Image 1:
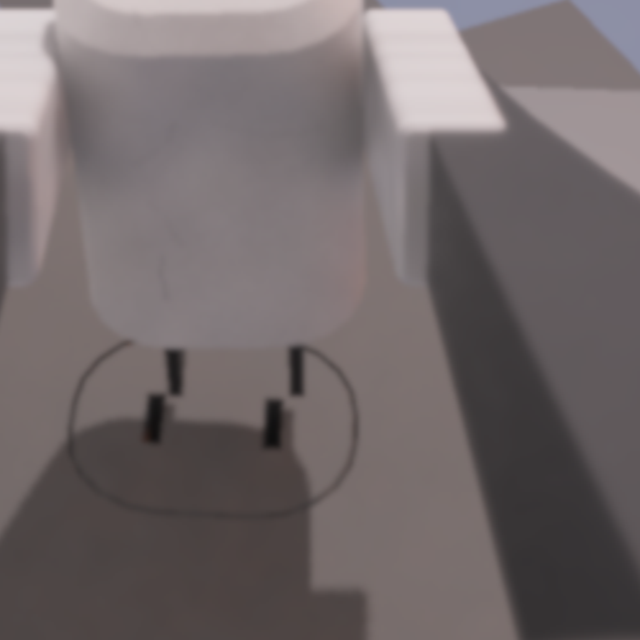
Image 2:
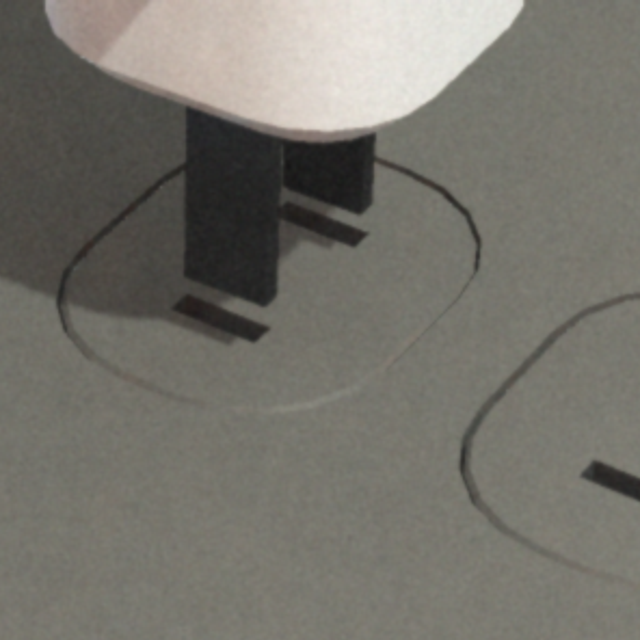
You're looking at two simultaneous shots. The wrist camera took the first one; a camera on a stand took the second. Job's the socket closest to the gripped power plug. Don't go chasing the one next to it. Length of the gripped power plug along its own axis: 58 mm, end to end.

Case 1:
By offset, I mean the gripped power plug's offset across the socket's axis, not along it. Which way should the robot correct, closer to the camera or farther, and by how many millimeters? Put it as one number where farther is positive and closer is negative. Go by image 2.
+3.3 mm
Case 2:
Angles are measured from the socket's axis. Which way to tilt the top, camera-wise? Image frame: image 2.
Toward the camera.
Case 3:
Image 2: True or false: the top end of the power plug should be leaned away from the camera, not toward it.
False
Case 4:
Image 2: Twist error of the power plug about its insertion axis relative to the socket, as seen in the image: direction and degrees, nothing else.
counterclockwise 2°
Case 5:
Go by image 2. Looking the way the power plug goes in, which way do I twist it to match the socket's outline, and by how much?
Clockwise, 2°
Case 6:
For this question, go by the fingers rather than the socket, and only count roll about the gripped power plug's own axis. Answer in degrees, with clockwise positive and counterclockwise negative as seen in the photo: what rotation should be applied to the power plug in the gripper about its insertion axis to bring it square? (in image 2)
-2°
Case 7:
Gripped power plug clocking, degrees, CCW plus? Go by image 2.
-2°
